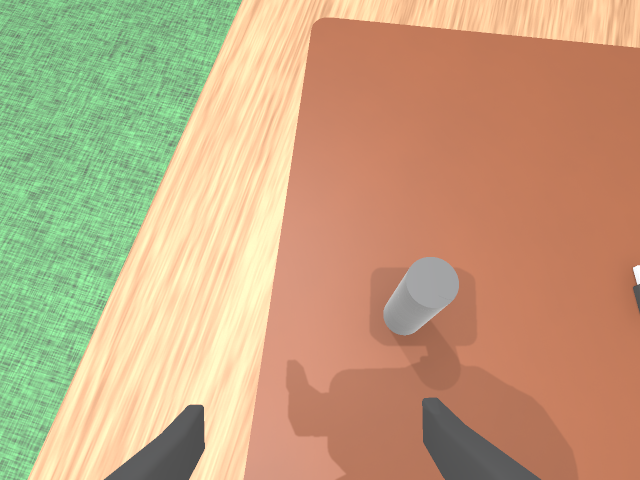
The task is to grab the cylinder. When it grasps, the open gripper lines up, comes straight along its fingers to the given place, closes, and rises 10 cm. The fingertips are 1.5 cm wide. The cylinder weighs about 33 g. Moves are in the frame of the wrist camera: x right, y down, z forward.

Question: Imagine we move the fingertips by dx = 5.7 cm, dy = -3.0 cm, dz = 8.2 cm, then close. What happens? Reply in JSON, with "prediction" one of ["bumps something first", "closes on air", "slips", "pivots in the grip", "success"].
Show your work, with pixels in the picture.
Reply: Open fingertips: (364, 300) and (505, 296)
Their height above the table: 6.8 cm
Way in: clear.
The fingers overlap it by 1.3 cm from their tips.
Width at the pads: 2.4 cm
Once gripped, the pads press on it about 5° from head-on.
Weight: about 33 g
Center of mass: (415, 300)
The pads can hold that.
Answer: {"prediction": "success"}

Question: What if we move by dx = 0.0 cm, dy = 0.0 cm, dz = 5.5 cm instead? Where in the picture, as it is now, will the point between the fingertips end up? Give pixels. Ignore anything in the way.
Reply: (315, 376)

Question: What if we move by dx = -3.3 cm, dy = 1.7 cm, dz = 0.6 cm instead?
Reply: (211, 469)

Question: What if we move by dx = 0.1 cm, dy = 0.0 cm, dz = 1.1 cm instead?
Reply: (317, 412)

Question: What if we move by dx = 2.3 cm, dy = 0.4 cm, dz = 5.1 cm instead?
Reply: (369, 386)

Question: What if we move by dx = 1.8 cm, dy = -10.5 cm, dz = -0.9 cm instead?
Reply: (376, 77)

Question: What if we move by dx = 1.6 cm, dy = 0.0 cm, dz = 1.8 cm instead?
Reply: (361, 405)
